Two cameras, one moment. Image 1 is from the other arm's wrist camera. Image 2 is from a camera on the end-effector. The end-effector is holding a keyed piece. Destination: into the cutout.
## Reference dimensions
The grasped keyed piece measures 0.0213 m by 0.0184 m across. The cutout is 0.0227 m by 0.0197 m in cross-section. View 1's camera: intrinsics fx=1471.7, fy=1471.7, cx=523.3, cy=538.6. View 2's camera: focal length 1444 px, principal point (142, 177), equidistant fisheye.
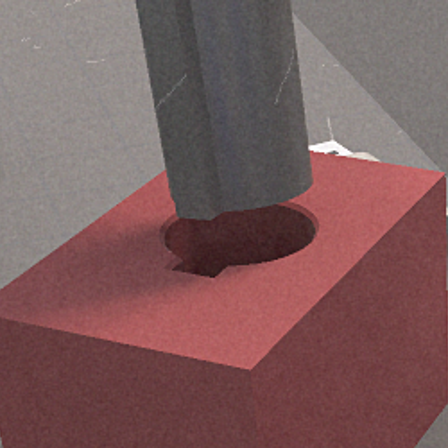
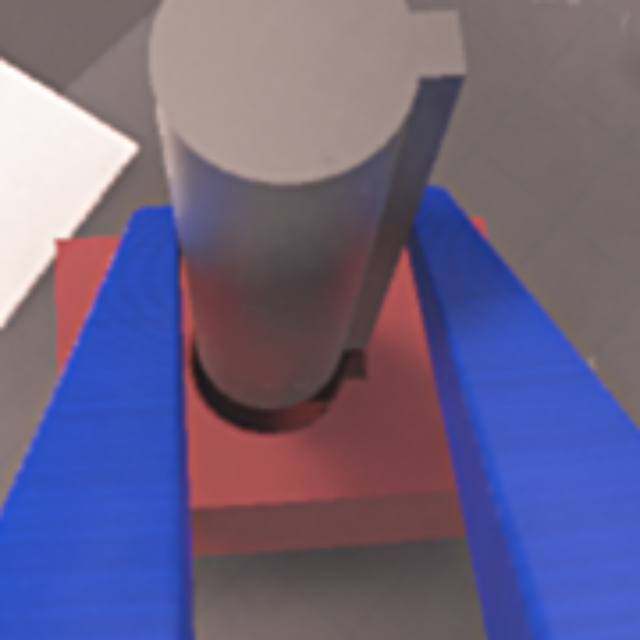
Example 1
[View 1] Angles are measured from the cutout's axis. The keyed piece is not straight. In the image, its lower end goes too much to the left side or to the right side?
right
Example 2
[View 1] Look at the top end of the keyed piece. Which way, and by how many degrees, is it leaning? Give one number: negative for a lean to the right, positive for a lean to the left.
+3°
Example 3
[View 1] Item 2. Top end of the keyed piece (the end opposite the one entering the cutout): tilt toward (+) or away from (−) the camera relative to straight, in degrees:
-6°
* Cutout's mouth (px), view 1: (239, 229)
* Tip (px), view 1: (242, 186)
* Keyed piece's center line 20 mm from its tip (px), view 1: (217, 27)
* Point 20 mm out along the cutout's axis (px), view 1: (223, 80)
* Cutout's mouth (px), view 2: (267, 359)
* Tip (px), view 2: (269, 336)
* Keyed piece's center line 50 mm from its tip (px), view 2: (276, 221)
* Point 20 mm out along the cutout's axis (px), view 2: (279, 308)
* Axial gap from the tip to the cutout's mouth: 6.1 mm
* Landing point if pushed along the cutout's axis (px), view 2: (266, 351)
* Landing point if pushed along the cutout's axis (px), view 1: (246, 230)
